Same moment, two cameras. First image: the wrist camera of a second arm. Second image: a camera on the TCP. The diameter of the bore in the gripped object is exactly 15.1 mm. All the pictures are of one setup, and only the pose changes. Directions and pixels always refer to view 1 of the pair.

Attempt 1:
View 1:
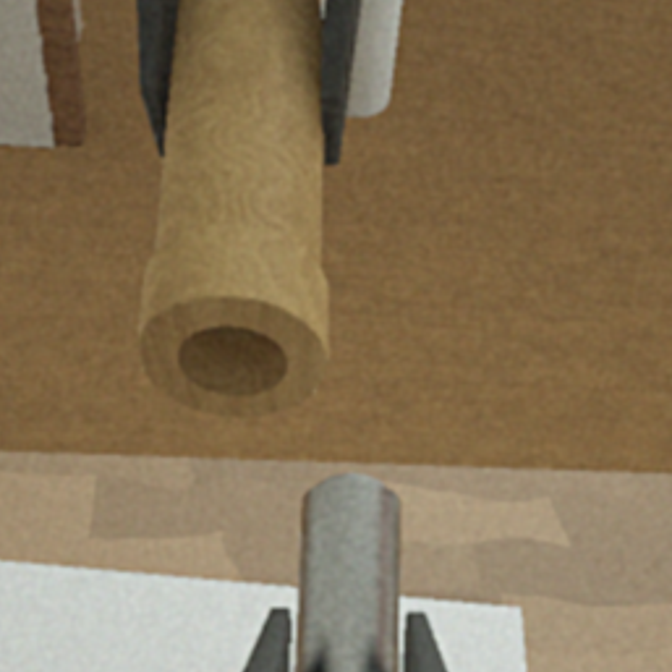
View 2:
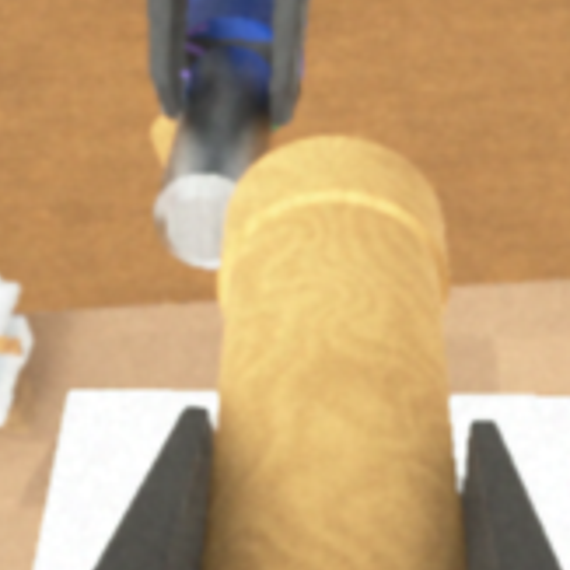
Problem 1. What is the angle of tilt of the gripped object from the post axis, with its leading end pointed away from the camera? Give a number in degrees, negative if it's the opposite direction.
-3

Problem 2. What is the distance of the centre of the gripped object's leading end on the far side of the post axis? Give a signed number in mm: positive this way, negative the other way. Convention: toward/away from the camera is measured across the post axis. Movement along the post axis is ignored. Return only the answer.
-7.7
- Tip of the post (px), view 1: (351, 491)

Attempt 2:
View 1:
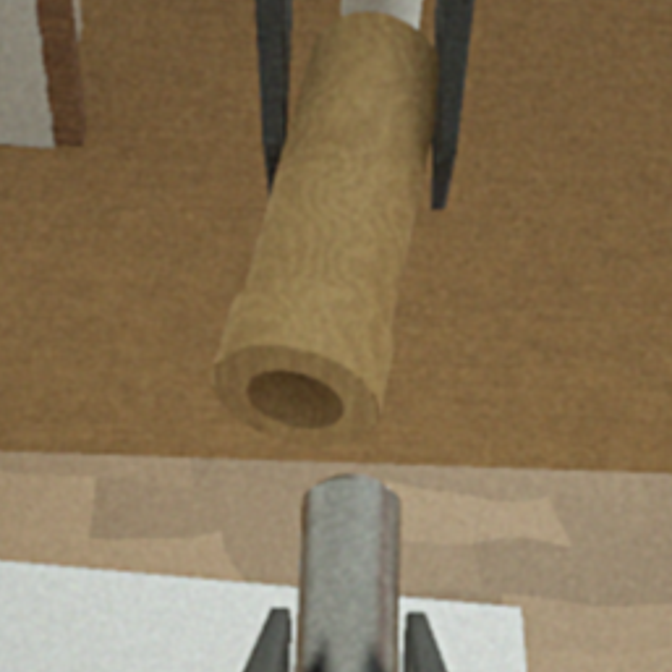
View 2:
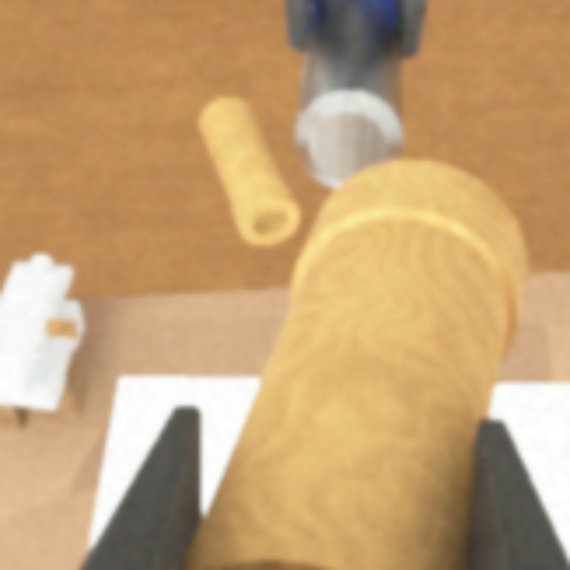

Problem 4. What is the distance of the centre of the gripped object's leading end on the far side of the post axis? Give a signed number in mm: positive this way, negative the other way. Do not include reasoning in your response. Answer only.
+5.4
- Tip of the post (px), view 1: (351, 491)

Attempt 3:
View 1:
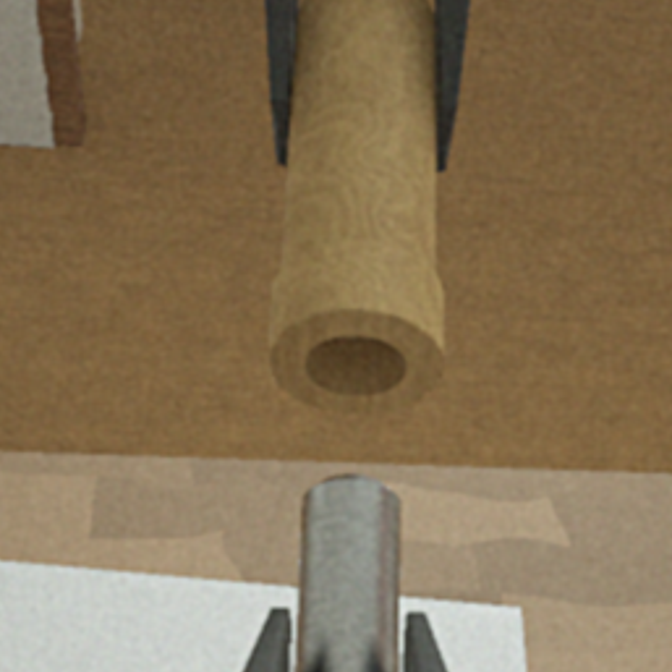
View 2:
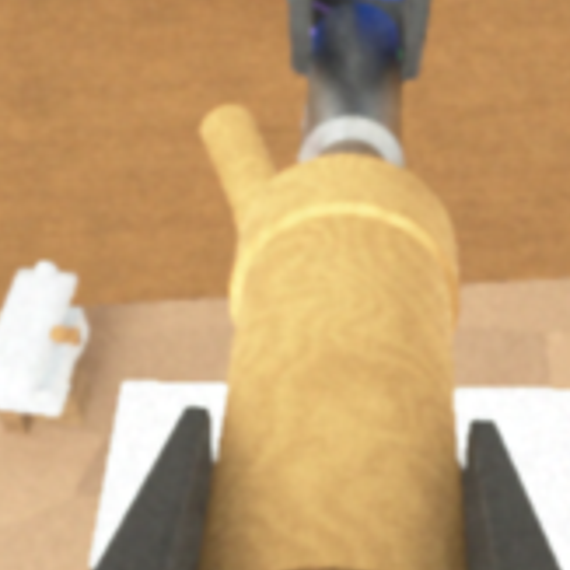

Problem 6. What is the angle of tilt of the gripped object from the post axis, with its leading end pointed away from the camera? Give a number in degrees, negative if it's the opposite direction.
0

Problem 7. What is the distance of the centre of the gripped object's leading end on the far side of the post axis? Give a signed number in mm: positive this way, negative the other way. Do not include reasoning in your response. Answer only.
0.0
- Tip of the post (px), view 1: (351, 491)
